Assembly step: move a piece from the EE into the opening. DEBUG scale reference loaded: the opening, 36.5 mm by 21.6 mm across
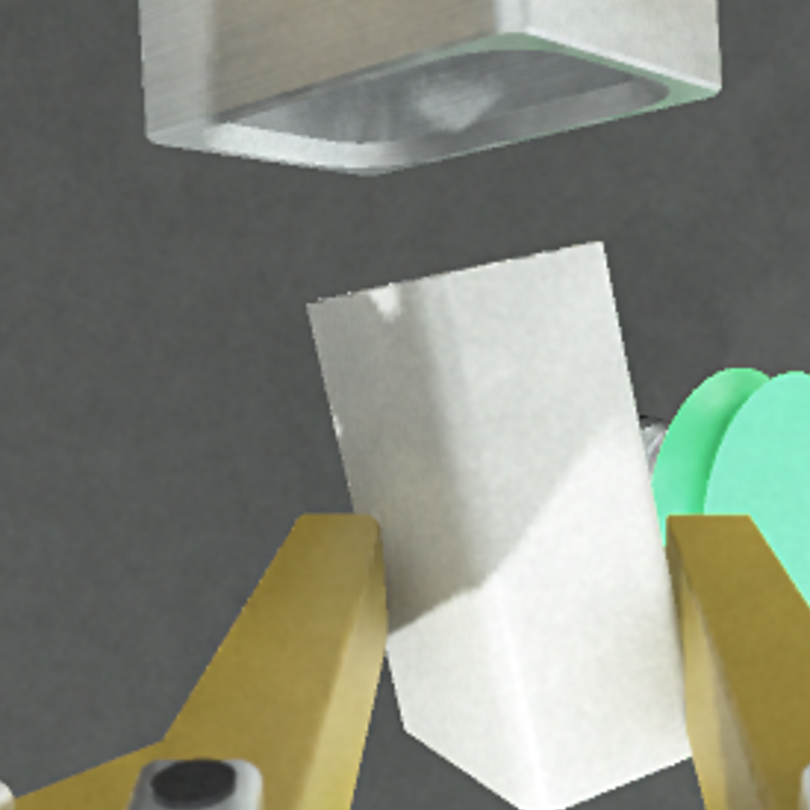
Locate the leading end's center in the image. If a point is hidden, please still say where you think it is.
(442, 274)
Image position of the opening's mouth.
(427, 118)
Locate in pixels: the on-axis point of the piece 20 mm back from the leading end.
(489, 494)
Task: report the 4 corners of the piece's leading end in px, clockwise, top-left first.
(298, 304), (461, 269), (615, 237), (416, 280)
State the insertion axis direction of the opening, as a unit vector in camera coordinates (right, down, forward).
[-0.06, -1.00, 0.00]
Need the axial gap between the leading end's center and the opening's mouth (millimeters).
13.8
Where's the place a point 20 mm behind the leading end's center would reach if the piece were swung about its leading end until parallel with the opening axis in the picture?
(455, 502)
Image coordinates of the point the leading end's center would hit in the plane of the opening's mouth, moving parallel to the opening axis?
(433, 116)
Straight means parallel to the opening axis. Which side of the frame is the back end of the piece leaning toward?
Right
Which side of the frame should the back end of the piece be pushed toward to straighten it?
Left
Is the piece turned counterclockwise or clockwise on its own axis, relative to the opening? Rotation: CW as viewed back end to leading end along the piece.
counterclockwise
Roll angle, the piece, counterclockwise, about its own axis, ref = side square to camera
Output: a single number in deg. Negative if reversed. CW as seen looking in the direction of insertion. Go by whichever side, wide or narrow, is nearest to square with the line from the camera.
-22
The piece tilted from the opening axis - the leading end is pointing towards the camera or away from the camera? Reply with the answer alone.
towards
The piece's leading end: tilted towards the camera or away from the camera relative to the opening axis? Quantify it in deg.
7° towards
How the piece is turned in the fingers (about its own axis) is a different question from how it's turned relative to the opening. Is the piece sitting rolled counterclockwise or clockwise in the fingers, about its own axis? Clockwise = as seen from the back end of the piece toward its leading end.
clockwise
